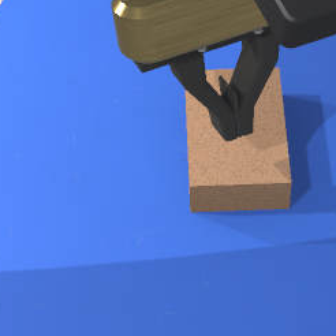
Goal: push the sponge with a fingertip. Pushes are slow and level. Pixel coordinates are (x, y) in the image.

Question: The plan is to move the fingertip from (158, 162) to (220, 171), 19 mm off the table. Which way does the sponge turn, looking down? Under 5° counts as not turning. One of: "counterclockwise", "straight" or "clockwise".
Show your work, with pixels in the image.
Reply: In the image, it goes mostly right.
The center of mass is at (235, 137). Projected to the push's height, it's at (236, 132).
The push's line passes below the center of mass.
Pushing right, below the center of mass, turns it counterclockwise.
Answer: counterclockwise
